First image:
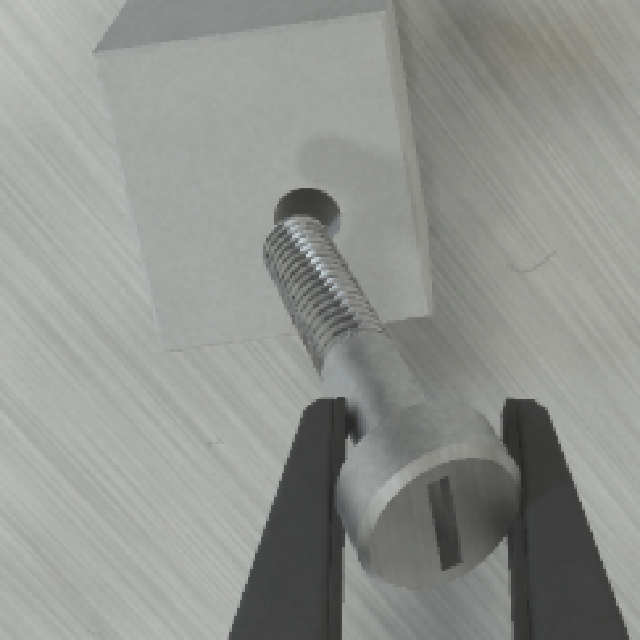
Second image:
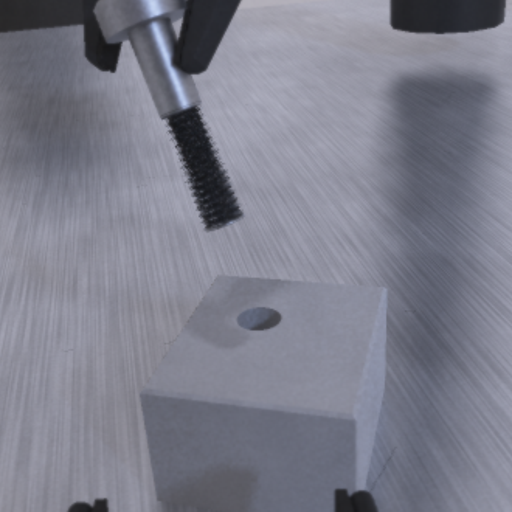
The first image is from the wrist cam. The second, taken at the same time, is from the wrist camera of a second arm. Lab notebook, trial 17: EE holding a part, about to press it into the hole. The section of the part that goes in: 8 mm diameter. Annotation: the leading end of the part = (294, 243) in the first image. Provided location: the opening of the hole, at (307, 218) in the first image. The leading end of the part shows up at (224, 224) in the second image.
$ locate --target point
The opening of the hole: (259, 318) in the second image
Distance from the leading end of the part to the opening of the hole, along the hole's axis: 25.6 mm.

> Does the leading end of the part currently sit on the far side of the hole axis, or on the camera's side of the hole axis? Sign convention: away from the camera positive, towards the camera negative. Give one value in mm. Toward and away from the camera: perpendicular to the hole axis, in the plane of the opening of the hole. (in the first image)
-10
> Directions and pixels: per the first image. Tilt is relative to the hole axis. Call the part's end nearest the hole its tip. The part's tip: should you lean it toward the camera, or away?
away
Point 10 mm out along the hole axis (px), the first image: (302, 256)
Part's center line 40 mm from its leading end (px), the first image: (435, 507)
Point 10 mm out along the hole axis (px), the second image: (256, 275)
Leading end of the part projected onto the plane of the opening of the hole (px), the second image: (235, 345)
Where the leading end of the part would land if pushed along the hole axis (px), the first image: (308, 147)
